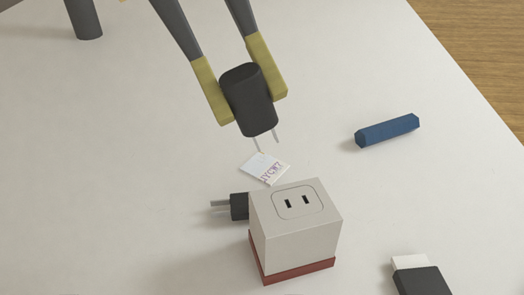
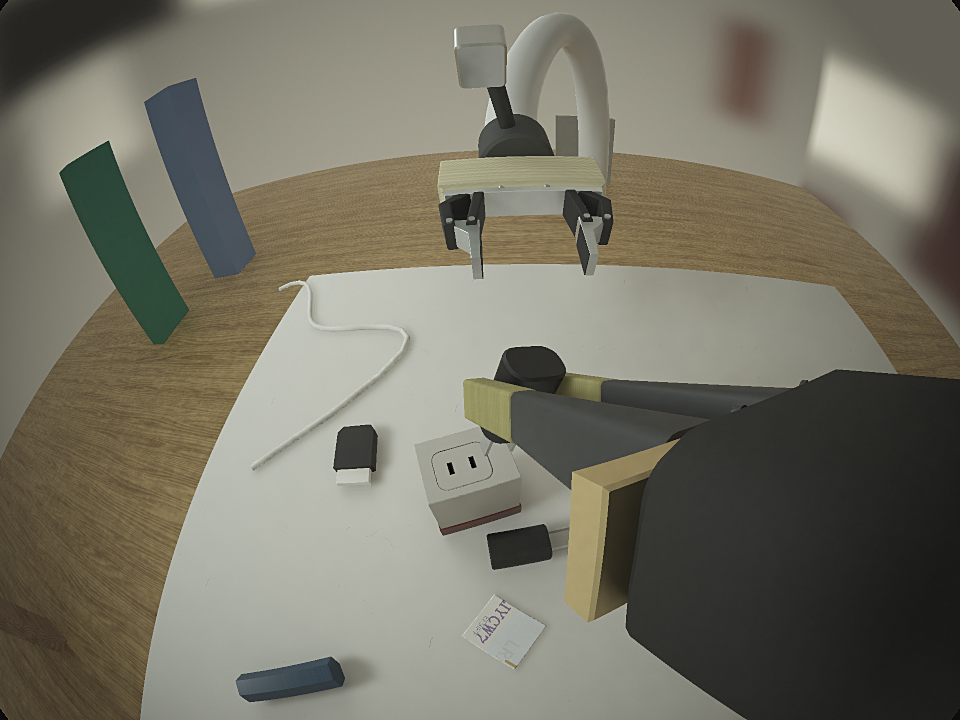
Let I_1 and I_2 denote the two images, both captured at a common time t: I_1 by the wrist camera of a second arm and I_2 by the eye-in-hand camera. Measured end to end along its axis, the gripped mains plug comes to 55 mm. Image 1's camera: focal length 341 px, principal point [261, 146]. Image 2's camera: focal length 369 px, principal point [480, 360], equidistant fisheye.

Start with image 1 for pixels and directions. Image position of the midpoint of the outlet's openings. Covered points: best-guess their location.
[296, 201]

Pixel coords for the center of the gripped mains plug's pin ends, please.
[267, 144]

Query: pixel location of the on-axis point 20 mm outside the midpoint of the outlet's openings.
[298, 181]

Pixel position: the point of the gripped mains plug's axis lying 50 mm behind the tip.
[241, 80]

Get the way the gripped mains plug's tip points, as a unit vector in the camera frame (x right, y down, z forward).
[0.29, 0.67, 0.68]

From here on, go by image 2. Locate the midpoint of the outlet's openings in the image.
[461, 465]

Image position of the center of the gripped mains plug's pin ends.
[496, 448]

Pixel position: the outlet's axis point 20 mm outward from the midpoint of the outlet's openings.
[457, 448]

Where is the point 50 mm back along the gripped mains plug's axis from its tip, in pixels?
[531, 370]

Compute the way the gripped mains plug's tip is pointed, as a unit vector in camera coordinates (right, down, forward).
[-0.22, 0.73, 0.65]

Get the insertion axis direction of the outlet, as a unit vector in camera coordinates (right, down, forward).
[0.07, 0.69, 0.73]

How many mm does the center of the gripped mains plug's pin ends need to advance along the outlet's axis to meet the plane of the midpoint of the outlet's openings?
40.0 mm

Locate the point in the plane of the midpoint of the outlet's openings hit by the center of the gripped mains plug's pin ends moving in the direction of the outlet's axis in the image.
[498, 484]

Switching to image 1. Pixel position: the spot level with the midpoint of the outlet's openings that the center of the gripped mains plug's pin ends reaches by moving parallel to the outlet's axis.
[266, 187]

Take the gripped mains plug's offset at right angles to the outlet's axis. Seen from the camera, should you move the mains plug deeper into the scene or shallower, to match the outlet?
Shallower

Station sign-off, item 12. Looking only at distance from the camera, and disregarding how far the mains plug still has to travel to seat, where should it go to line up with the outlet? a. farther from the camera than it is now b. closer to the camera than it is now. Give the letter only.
b

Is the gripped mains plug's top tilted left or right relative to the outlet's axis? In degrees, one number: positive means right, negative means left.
-16

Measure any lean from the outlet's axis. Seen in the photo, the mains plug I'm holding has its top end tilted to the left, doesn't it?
Yes

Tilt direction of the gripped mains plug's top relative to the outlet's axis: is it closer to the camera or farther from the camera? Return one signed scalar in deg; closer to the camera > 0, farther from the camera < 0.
+6

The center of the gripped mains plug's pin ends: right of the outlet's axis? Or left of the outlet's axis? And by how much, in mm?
left, 21.3 mm

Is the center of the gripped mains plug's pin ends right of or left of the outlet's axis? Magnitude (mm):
left, 21.3 mm

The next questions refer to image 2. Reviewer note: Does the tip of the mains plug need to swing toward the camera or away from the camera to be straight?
The tip needs to swing 2° away from the camera.

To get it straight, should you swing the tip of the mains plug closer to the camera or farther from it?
farther
